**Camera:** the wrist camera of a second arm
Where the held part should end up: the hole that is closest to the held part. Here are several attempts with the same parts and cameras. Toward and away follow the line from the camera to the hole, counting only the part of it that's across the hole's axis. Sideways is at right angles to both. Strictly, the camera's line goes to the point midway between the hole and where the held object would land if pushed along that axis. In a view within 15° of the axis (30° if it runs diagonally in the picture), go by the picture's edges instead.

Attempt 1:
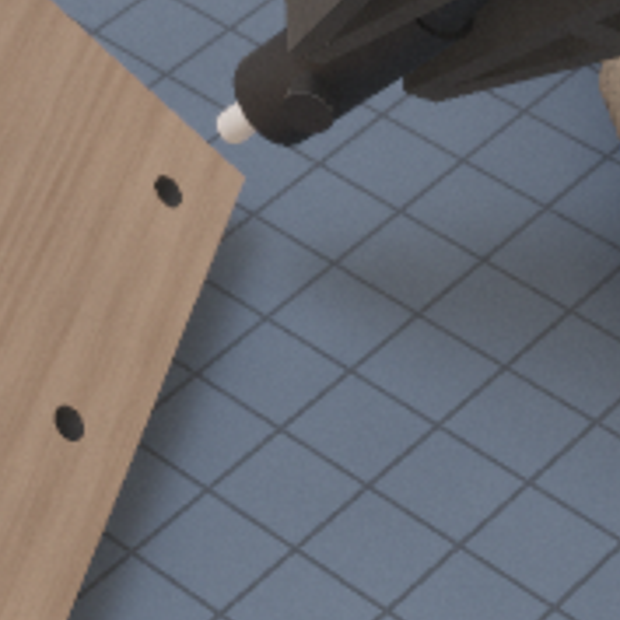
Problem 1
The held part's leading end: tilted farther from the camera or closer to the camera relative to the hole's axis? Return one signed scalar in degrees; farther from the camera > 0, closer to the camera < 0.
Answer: 5

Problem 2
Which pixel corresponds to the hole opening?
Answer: (168,191)

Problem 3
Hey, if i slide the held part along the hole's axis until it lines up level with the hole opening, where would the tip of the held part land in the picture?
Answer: (163,174)

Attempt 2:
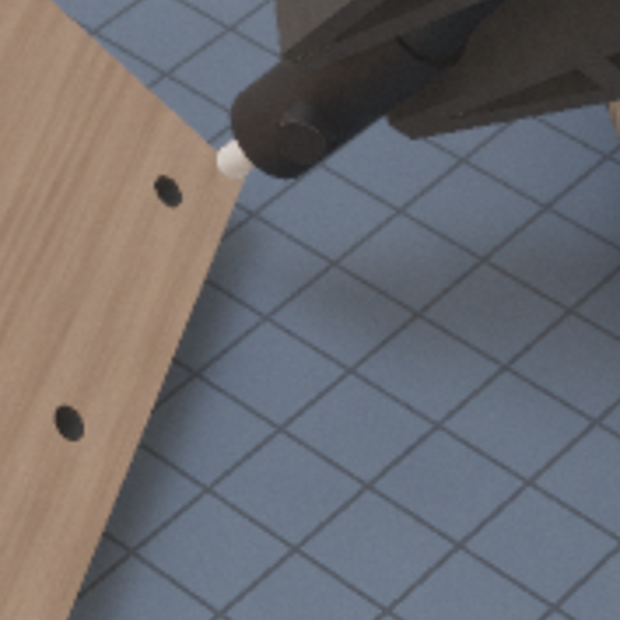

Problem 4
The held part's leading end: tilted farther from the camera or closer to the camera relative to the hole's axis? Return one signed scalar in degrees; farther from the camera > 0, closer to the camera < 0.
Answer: 6

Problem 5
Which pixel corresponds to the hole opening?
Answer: (168,191)

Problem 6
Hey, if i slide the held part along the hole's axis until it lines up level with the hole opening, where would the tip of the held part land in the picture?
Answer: (173,201)

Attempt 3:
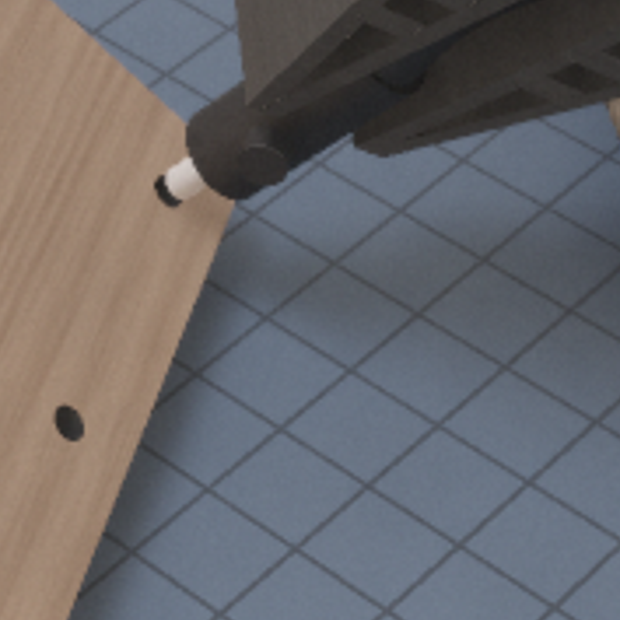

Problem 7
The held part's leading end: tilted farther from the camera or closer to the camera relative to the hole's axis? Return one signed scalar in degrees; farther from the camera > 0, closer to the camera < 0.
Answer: 0

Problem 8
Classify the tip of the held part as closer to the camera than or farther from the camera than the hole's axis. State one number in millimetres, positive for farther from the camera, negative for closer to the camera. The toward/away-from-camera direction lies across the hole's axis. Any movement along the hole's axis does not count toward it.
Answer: 0.0

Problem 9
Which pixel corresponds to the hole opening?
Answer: (168,191)

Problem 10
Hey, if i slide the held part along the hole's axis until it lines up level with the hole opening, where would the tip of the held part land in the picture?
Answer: (168,191)

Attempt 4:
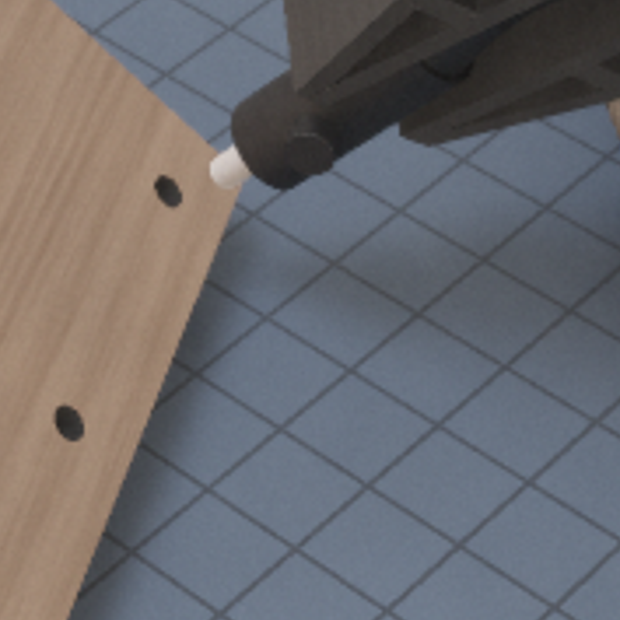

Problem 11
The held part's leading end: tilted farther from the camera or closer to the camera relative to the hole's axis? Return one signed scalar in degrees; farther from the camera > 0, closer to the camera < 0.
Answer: 0

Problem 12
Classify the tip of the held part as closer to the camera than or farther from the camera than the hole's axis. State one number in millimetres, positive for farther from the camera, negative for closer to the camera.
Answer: 2.2

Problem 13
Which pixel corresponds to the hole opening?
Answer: (168,191)

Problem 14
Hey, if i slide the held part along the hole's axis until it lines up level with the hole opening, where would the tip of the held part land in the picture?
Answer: (187,197)

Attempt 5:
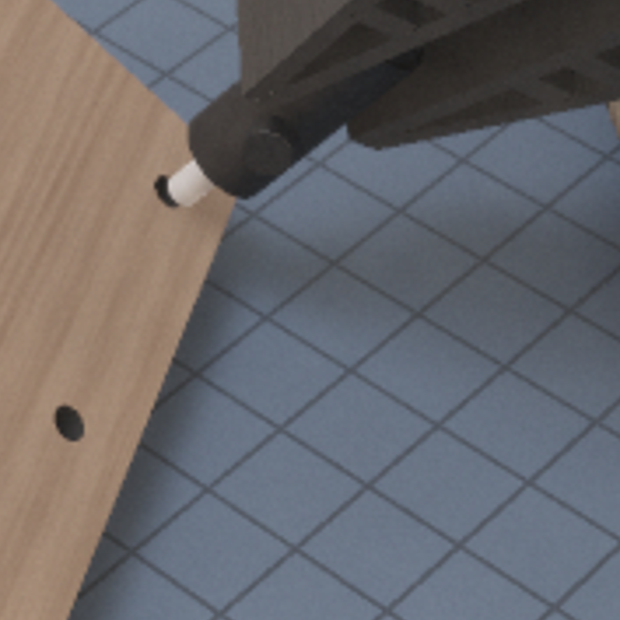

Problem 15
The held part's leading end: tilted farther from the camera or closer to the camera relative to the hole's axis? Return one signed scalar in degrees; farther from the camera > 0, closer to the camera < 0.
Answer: -5

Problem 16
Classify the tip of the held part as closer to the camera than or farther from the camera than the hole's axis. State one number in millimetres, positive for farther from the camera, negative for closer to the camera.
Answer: 1.0

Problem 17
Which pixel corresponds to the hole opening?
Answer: (168,191)

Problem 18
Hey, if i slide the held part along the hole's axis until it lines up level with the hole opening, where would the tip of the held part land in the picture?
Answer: (177,194)

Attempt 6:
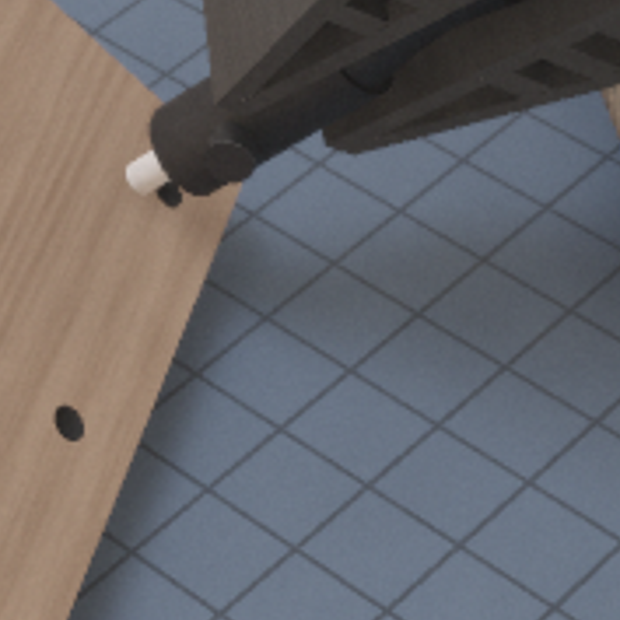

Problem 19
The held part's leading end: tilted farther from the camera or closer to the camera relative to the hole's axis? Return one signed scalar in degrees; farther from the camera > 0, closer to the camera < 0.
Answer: -2

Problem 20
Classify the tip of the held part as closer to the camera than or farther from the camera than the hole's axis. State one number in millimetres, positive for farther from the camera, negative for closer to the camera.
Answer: -3.9

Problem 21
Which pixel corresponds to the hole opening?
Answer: (168,191)

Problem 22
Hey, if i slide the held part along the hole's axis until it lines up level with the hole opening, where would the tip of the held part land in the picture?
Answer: (134,181)

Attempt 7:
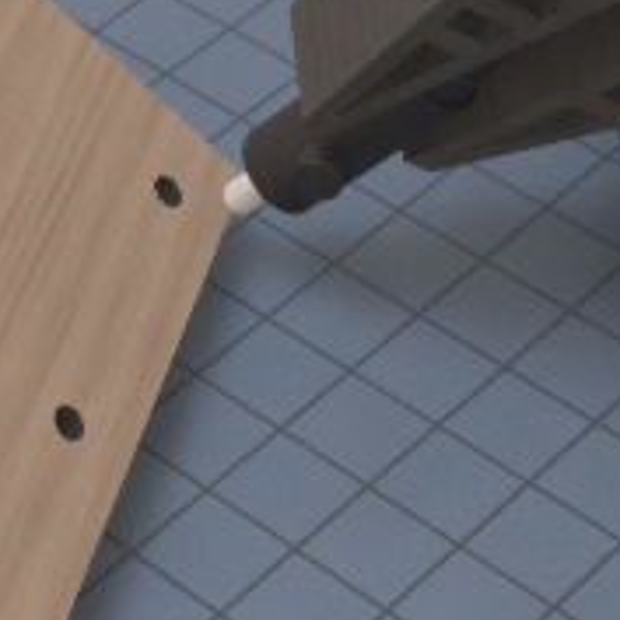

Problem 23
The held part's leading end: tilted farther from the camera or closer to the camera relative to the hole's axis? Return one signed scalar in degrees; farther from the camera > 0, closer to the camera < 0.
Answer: 2

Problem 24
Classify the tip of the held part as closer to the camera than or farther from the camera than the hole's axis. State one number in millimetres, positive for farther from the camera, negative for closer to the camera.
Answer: 8.4

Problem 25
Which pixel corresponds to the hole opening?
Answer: (168,191)

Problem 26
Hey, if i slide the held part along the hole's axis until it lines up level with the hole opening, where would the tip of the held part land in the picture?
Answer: (231,202)

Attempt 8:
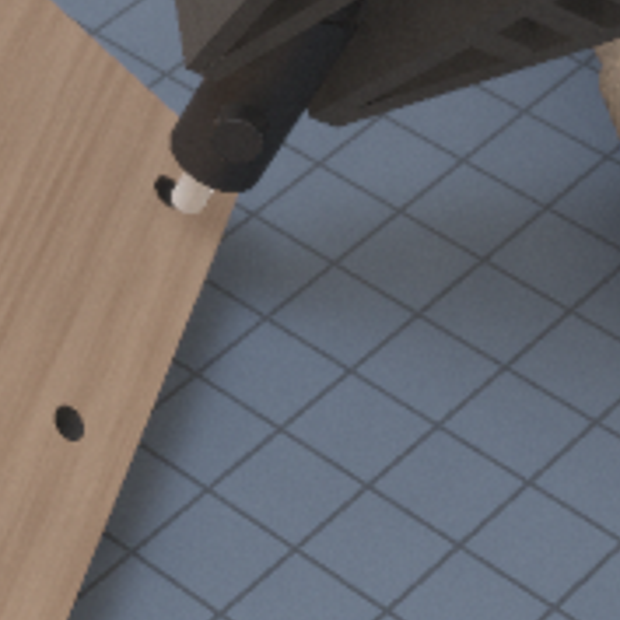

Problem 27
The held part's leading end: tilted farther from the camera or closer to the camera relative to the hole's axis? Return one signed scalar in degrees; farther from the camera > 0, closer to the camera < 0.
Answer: 2

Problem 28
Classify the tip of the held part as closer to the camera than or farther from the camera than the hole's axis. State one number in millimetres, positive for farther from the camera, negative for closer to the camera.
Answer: 0.1

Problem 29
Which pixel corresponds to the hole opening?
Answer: (168,191)

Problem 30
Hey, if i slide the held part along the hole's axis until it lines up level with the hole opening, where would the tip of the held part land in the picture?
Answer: (178,207)
